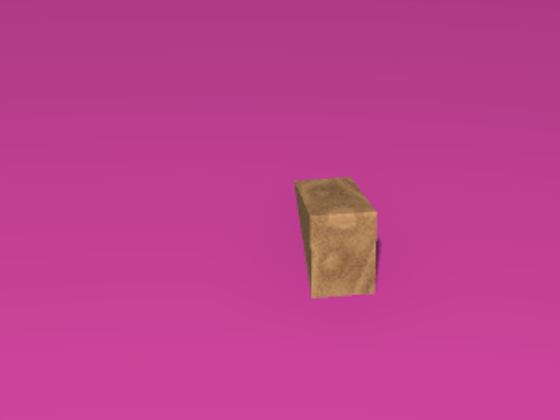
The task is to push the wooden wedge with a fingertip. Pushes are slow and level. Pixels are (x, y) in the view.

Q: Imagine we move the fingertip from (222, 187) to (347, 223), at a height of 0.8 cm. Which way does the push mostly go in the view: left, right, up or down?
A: right

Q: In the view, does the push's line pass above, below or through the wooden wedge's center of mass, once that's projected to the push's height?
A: Above it

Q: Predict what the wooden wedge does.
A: It slides, and turns clockwise by about 25° (seen from above).
